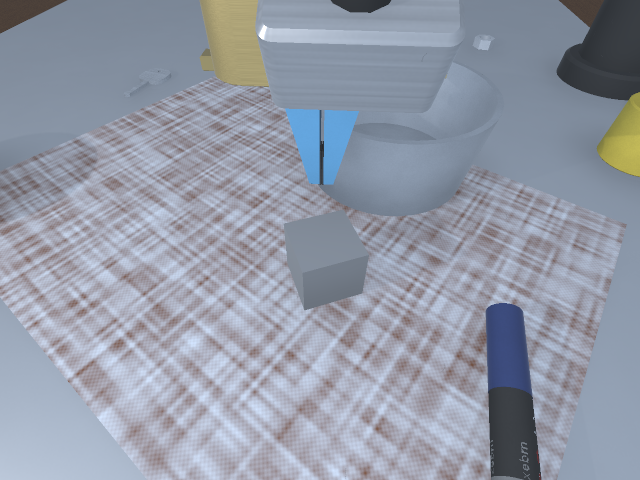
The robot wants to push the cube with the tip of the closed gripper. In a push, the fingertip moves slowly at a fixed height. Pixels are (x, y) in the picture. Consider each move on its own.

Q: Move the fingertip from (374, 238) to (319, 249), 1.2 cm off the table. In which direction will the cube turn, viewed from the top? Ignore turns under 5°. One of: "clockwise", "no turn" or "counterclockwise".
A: counterclockwise

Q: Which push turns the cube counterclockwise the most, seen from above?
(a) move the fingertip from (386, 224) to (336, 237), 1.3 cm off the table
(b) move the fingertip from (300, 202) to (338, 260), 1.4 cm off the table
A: (a)

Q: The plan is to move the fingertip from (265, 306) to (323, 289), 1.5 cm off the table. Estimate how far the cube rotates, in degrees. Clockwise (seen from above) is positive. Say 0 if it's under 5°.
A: -39

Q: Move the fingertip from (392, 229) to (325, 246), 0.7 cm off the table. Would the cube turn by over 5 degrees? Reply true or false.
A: true

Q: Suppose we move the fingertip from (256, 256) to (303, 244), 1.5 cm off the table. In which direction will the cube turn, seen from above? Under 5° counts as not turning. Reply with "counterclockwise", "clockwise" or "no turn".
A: clockwise

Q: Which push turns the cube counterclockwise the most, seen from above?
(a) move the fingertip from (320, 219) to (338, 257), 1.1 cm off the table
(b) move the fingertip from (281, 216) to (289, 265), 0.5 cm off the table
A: (b)
